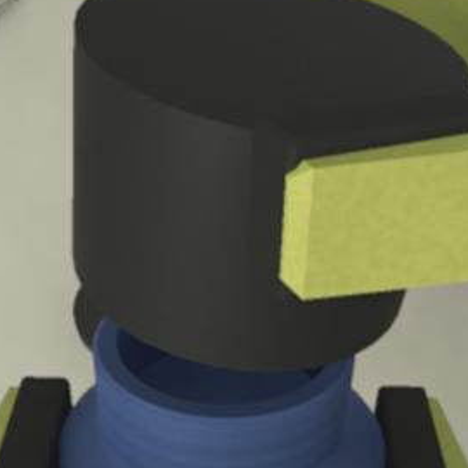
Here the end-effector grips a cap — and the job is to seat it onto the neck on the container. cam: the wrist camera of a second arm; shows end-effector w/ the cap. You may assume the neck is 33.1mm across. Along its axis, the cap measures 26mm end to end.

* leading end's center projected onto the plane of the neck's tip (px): [238, 333]
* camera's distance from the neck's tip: 10.7 cm
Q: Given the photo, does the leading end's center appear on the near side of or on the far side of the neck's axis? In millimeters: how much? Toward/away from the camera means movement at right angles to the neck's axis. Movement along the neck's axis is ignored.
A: 0.9 mm to the far side
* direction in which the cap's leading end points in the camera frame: [-0.14, 0.71, 0.69]
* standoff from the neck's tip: 10.2 mm
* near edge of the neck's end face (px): [221, 417]
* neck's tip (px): [224, 337]
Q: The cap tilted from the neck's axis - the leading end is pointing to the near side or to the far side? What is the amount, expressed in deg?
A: 5° to the far side
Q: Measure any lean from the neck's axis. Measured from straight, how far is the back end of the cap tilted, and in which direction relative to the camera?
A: 5°, toward the camera
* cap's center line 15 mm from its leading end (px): [260, 146]
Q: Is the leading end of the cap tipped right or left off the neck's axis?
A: left
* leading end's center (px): [240, 262]
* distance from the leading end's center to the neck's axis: 1.9 mm
